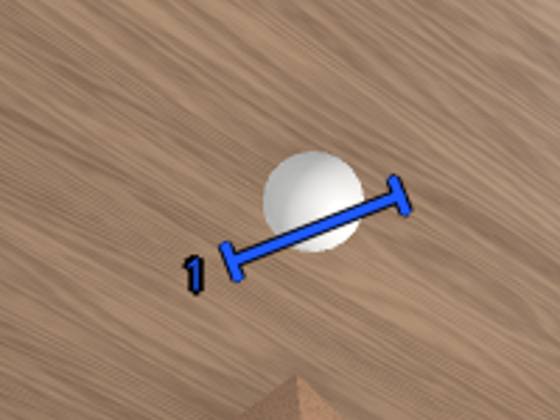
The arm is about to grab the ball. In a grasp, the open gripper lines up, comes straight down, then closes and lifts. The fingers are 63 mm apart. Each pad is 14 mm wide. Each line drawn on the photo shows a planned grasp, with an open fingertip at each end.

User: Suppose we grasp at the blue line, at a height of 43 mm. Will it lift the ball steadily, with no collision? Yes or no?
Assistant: No
